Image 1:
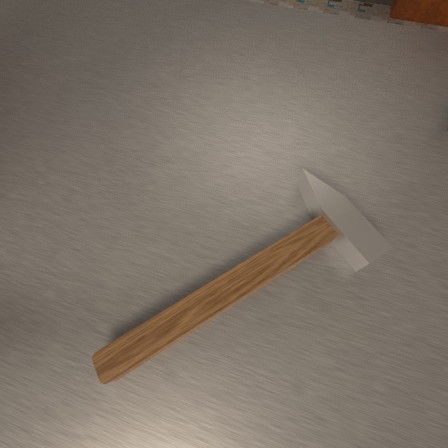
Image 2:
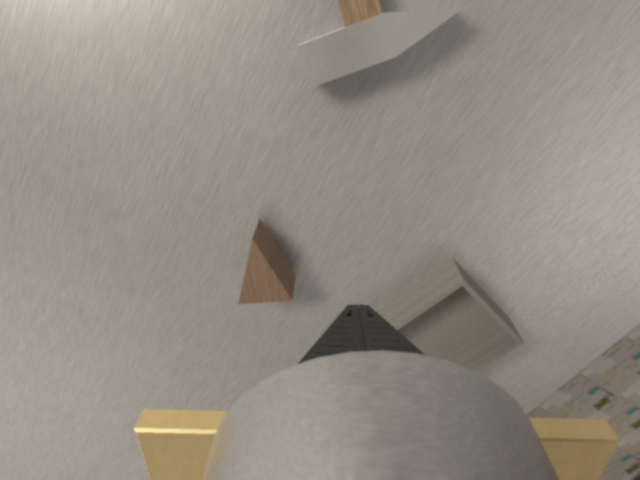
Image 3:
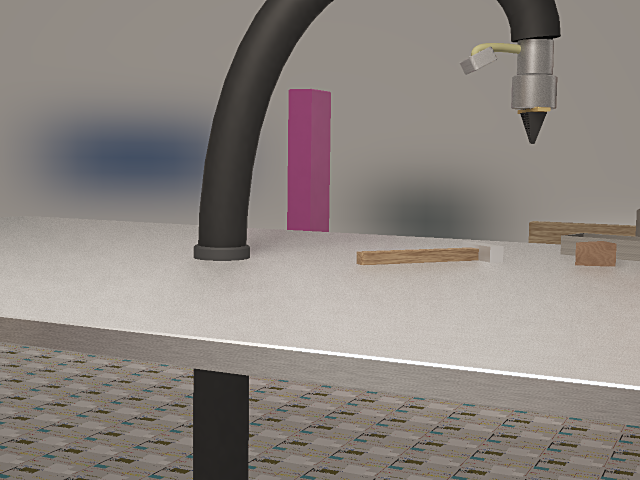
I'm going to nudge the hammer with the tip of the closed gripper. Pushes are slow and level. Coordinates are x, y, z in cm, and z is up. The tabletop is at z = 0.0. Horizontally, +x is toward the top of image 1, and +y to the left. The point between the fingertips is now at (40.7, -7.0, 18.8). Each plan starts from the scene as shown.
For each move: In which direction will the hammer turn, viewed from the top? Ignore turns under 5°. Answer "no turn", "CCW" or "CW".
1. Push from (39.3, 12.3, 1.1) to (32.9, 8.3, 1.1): CCW
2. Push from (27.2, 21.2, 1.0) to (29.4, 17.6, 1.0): no turn
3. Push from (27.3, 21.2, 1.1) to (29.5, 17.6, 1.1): no turn
